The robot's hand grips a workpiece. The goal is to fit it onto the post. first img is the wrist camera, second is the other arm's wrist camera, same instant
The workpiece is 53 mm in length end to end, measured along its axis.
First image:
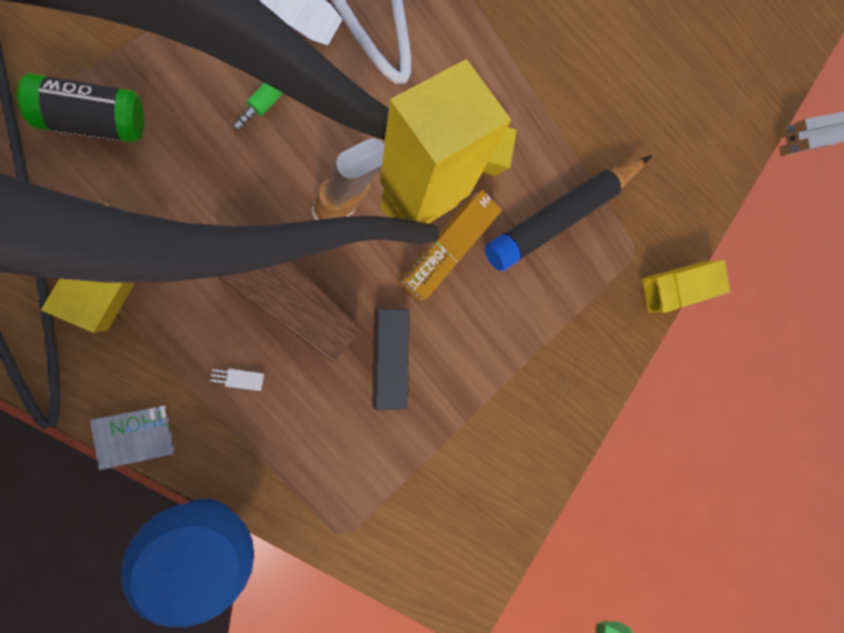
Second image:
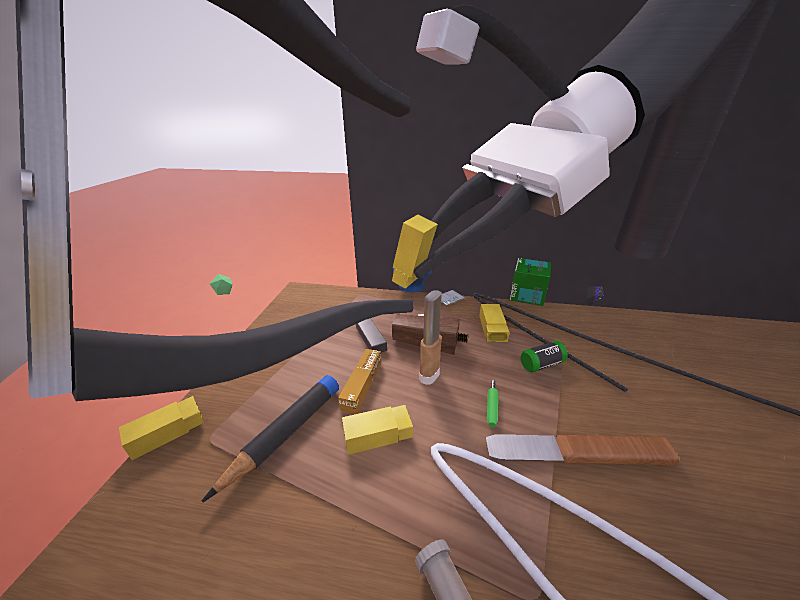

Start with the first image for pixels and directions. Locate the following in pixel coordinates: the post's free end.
(362, 158)
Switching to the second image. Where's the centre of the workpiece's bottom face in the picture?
(405, 279)
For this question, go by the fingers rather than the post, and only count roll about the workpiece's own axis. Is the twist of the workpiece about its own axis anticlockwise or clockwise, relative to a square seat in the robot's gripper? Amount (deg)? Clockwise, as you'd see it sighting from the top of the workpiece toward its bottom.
Anticlockwise, 32°
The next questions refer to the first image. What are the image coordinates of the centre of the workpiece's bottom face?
(419, 205)
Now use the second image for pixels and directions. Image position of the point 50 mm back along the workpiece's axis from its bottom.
(419, 226)
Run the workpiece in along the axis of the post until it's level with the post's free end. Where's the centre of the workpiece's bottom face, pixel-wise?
(405, 290)
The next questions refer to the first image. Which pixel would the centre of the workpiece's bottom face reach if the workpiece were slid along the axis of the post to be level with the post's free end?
(410, 211)
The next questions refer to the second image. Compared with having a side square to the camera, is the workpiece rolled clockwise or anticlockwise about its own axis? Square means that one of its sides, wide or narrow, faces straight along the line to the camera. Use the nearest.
Clockwise
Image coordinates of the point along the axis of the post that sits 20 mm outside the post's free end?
(434, 274)
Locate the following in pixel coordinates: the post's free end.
(433, 295)
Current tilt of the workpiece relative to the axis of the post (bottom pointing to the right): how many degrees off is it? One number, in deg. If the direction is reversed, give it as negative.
-13
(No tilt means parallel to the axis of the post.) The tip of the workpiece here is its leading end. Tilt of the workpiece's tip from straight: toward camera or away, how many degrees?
Away, 7°
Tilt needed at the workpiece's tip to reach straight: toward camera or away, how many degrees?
Toward, 7°
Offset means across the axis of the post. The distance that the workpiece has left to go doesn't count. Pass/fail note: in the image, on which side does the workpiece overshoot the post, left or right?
Left
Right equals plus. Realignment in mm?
23.5 mm
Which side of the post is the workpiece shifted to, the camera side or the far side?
The far side, 6.9 mm.
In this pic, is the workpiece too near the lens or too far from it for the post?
Too far
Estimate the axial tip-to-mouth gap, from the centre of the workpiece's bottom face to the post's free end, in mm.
11.6 mm
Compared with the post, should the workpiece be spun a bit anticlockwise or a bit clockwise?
clockwise
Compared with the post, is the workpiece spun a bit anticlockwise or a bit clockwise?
anticlockwise
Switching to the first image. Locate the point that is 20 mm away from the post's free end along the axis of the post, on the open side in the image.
(373, 139)
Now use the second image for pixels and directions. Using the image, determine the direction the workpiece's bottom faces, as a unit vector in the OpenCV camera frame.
[-0.21, 0.75, 0.63]
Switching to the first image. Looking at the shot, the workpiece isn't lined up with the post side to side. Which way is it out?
Right
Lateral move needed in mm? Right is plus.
-17.2 mm
